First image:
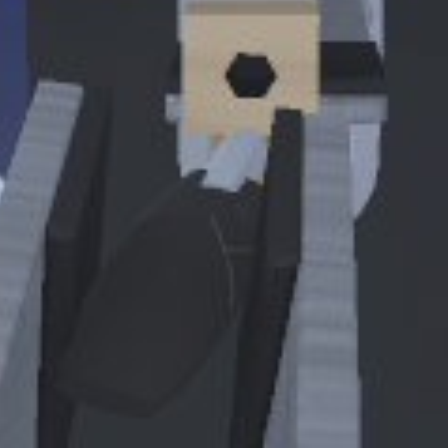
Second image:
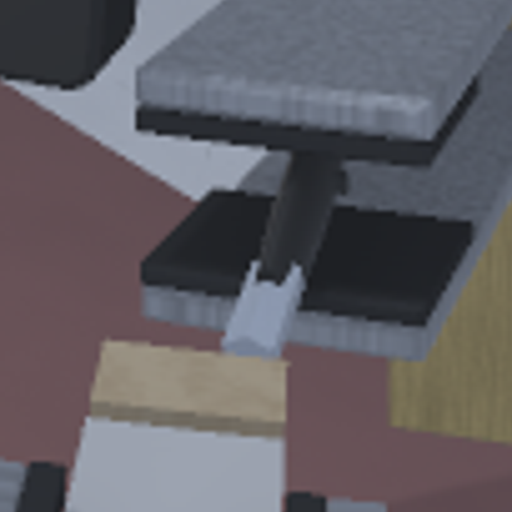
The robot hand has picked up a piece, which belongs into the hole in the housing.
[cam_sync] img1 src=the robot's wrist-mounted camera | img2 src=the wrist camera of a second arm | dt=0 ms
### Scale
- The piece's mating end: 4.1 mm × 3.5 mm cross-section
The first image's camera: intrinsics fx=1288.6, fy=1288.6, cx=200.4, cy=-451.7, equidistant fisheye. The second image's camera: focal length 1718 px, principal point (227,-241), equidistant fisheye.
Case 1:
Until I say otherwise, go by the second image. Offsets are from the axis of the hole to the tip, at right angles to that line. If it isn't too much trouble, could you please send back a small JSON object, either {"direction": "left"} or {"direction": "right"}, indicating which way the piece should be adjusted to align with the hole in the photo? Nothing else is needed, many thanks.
{"direction": "left"}
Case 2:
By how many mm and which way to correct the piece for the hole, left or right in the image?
3.4 mm left
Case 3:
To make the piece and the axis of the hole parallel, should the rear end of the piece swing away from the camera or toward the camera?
away
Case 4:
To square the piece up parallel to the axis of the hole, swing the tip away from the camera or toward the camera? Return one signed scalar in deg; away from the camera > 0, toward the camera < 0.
-12.3
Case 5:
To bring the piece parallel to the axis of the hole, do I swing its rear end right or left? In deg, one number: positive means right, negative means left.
-10.3
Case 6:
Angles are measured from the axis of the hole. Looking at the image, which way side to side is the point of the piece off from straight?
Left
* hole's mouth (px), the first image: (250,75)
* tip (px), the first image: (246,146)
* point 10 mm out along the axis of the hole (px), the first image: (246,110)
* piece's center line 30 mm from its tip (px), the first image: (122,371)
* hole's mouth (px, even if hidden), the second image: (187,429)
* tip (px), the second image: (247,358)
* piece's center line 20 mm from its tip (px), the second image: (310,186)
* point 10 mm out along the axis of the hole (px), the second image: (197,348)
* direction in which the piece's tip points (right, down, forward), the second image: [-0.25, 0.37, -0.90]
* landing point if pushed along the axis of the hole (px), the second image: (241,435)
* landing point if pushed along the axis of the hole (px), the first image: (250,112)
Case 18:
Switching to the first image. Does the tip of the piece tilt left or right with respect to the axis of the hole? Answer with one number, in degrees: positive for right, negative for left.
+11.2
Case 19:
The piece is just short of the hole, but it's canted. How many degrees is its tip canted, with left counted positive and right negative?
-11.2°
